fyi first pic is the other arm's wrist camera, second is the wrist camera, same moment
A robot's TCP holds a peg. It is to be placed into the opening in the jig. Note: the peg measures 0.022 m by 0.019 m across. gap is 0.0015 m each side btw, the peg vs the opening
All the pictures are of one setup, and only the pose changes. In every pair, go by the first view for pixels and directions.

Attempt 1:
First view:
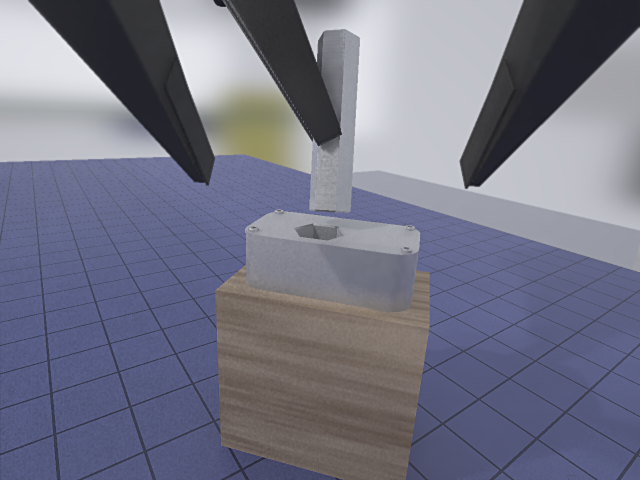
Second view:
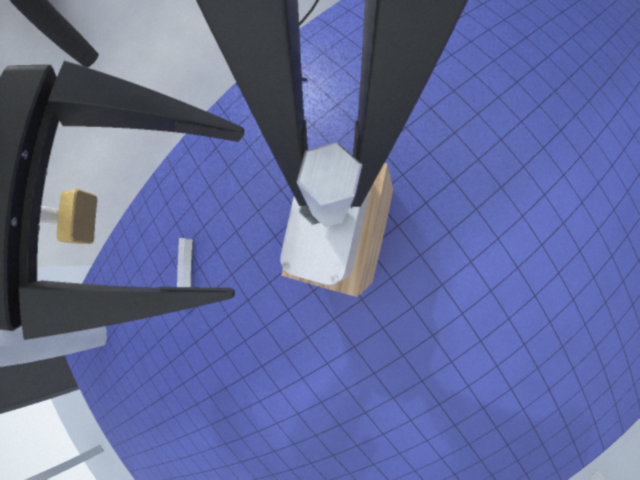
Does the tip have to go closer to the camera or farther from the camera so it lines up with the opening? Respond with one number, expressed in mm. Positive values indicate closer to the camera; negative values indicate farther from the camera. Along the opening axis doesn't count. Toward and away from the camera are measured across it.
10.6
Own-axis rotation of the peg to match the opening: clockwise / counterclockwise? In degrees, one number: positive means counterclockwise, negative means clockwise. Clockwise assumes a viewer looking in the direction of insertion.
1
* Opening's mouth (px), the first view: x=319, y=231

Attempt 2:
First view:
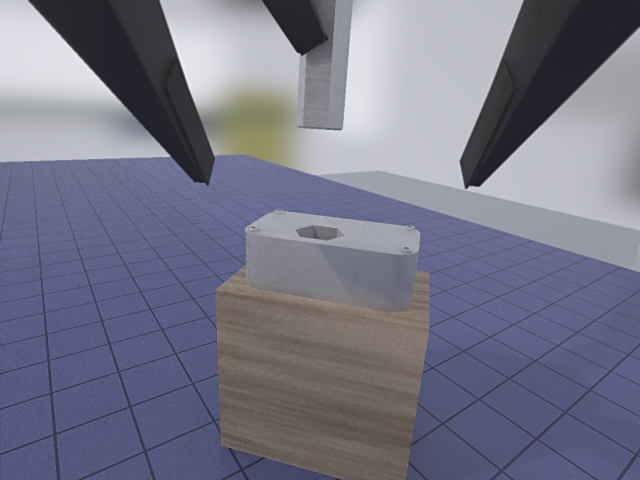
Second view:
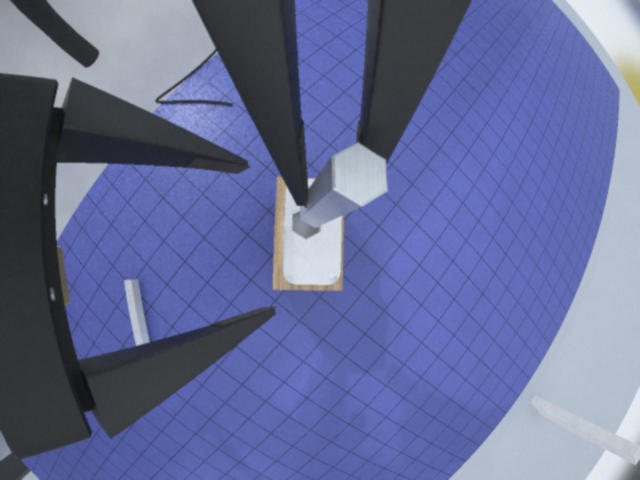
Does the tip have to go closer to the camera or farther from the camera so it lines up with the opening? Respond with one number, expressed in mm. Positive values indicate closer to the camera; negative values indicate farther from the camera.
1.1
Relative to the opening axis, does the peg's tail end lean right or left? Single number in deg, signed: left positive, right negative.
-1
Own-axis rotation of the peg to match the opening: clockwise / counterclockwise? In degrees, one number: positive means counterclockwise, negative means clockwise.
-3
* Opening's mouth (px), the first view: x=319, y=231

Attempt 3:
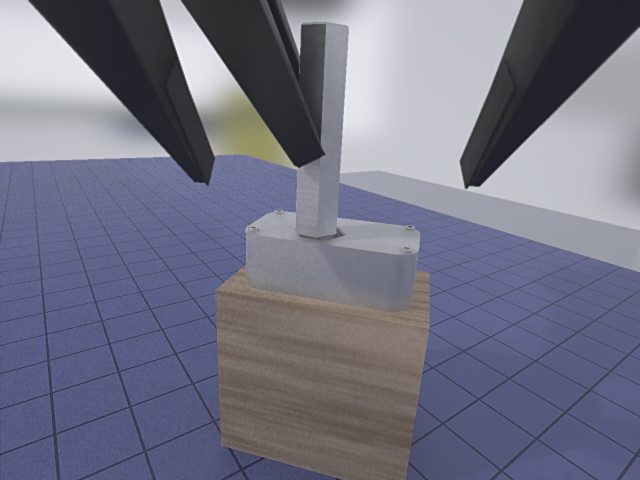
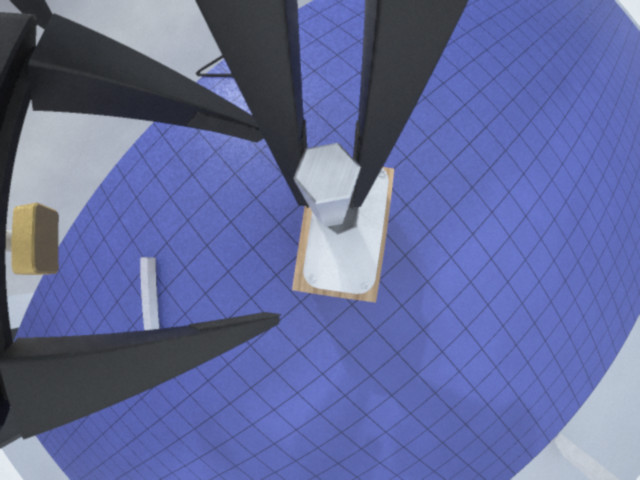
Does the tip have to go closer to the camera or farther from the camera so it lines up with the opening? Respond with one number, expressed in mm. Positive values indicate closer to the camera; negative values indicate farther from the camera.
-5.8
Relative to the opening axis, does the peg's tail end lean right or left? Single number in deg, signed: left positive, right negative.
0
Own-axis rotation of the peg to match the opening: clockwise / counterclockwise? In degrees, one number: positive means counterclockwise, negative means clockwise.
11
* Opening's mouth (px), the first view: x=319, y=231

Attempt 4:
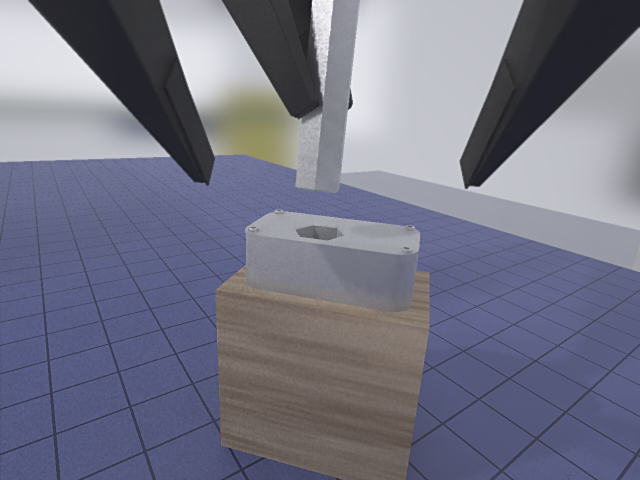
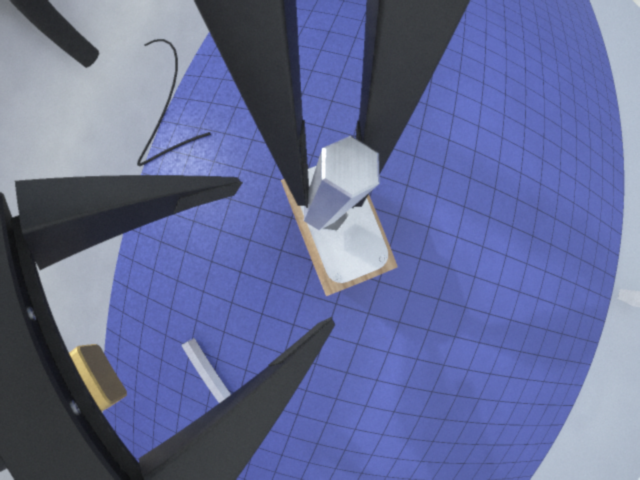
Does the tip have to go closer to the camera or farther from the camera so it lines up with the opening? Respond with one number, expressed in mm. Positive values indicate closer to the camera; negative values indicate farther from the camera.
-7.2
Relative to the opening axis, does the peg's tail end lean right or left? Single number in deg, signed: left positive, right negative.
-3
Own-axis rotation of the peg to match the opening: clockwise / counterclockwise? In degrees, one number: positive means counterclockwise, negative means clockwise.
23
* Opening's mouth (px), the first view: x=319, y=231
